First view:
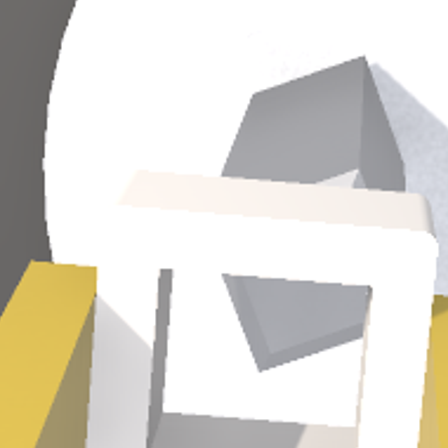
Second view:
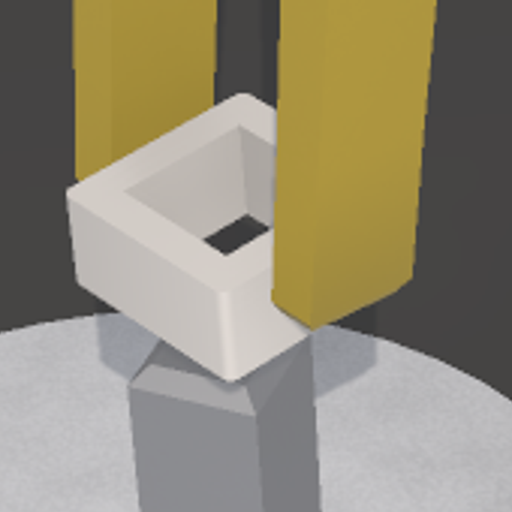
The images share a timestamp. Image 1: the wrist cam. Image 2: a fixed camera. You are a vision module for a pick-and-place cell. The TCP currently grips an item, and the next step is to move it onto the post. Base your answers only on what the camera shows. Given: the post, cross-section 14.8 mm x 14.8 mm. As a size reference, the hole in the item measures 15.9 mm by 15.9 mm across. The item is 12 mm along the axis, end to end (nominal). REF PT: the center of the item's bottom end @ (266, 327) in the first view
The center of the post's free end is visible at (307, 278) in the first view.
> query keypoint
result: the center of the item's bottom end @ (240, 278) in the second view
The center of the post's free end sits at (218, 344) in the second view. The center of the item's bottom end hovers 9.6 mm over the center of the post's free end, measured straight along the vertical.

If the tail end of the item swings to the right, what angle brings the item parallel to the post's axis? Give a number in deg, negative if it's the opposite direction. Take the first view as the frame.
-1
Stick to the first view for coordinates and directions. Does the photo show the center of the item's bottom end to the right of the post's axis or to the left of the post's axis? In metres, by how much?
left, 0.0027 m
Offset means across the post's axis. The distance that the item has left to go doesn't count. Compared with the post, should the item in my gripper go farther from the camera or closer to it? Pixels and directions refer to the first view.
It should go closer to the camera.
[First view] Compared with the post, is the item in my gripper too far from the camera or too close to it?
It's too far from the camera.
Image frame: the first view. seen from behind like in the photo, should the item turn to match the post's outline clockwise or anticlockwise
anticlockwise
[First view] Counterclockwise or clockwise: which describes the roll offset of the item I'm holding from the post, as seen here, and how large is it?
Clockwise, 25°.
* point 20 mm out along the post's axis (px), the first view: (296, 360)
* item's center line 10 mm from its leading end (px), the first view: (259, 371)
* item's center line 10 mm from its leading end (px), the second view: (234, 200)
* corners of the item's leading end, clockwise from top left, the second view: (72, 281), (250, 178), (410, 275), (230, 386)
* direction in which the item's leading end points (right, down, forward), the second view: [0.05, 0.80, 0.60]
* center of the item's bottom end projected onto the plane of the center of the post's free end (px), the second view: (246, 350)
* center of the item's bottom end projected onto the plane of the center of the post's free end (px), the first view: (274, 290)
